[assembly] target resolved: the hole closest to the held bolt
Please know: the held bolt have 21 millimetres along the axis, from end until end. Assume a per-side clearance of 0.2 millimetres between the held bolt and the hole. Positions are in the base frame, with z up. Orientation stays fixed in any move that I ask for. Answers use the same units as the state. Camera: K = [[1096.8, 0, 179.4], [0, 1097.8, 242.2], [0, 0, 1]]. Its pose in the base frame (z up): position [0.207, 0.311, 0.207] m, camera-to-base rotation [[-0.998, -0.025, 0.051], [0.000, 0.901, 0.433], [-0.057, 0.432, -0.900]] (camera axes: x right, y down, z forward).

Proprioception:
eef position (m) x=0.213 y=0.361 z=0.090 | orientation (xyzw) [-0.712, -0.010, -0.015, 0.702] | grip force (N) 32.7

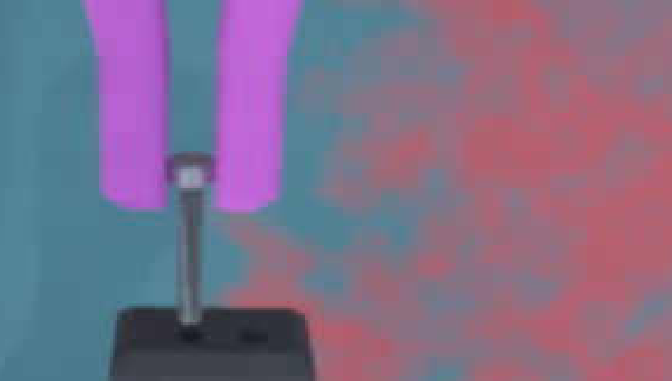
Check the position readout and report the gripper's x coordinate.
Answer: 0.213

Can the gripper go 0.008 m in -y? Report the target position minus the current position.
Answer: x=0.000 y=-0.008 z=0.000

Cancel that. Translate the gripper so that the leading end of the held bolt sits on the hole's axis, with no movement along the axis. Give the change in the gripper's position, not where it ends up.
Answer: x=0.000 y=0.000 z=0.000
